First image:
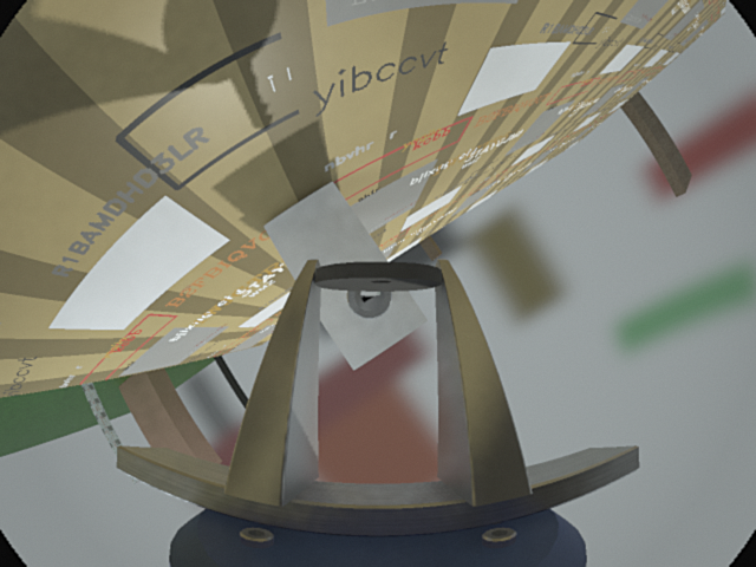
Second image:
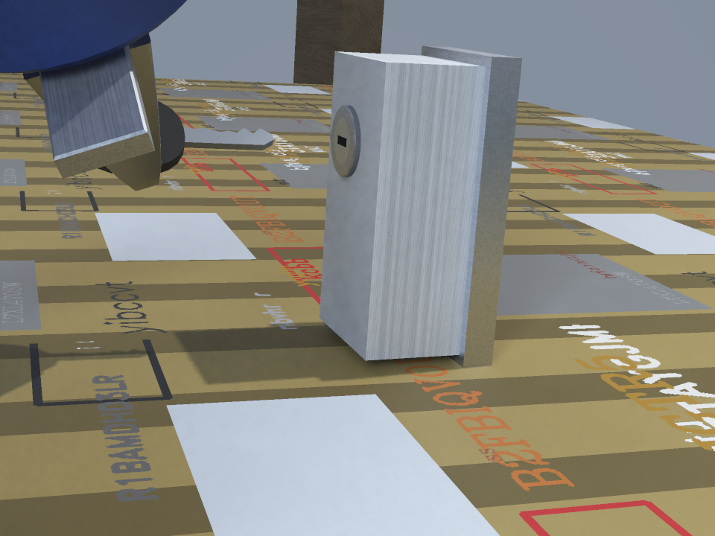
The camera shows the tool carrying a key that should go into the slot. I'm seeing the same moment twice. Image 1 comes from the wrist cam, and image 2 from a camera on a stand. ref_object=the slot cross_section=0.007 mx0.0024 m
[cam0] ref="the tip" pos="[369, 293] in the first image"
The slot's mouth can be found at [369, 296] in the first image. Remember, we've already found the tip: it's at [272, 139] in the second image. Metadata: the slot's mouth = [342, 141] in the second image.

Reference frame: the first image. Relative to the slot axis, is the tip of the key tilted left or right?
left
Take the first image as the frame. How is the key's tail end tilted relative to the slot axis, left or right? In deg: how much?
right, 2.6°
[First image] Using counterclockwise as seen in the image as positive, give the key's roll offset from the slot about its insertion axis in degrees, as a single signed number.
-33.8
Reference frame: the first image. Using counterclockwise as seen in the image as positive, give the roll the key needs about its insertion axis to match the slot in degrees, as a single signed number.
33.8
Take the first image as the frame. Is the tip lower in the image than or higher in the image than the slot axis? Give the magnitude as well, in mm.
lower, 0.1 mm
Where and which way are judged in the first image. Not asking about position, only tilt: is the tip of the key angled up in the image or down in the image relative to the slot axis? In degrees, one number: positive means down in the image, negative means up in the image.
0.6
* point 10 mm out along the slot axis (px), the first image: [369, 294]
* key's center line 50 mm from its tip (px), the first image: [383, 270]
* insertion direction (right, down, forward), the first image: [-0.03, 0.10, 0.99]
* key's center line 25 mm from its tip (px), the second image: [177, 136]
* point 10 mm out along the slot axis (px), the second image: [306, 140]
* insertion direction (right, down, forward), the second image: [0.94, -0.03, 0.35]
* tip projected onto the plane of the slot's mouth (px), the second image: [342, 140]
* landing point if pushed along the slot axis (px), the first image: [369, 296]
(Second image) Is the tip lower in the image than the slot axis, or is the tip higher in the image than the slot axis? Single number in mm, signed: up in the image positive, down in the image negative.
0.1
